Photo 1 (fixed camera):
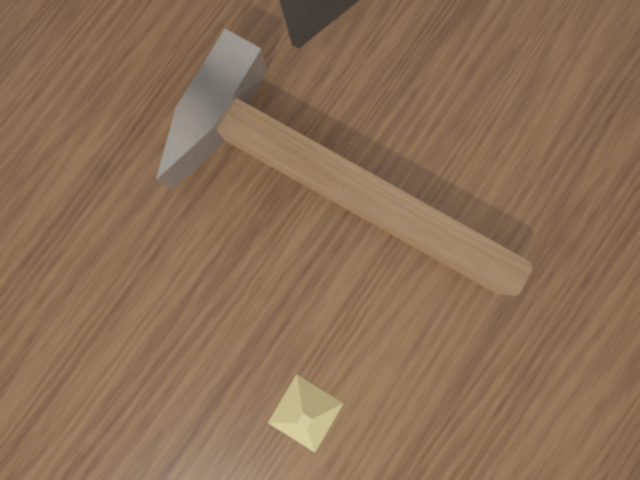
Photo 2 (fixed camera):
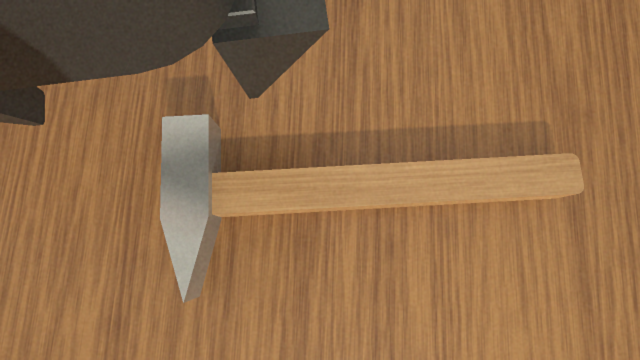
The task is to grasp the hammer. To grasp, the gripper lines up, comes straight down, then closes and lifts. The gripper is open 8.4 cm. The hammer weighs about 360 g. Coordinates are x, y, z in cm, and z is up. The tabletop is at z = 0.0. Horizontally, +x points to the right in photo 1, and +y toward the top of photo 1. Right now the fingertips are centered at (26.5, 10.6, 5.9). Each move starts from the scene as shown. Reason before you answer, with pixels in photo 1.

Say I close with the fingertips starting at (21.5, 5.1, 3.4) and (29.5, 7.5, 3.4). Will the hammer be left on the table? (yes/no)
Open fingertips: (131, 131) and (287, 87)
Their height above the table: 3.4 cm
Way in: clear.
Between the pads: nothing. They close 1.0 cm short of it.
Answer: yes

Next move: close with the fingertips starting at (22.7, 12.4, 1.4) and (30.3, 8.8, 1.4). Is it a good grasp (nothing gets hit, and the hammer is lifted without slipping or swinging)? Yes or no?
Open fingertips: (173, 23) and (303, 82)
Their height above the table: 1.4 cm
Way in: clear.
The fingers overlap it by 0.9 cm from their tips.
Width at the pads: 2.3 cm
Once gripped, the pads press on it head-on.
Weight: about 360 g
Center of mass: (233, 115), 3.6 cm horizontally from the middle of where it's gripped
The pads can hold that.
Answer: Yes

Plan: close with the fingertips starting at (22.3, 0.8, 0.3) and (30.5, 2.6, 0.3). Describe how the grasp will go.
Open fingertips: (168, 222) and (308, 191)
Their height above the table: 0.3 cm
Way in: a finger hits the hammer at (309, 175).
Answer: A finger hits the hammer on the way in.

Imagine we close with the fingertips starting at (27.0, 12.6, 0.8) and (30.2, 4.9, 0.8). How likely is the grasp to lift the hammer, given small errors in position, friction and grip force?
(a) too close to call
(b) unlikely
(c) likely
Open fingertips: (249, 25) and (303, 151)
Their height above the table: 0.8 cm
Way in: a finger hits the hammer at (311, 142).
Answer: b
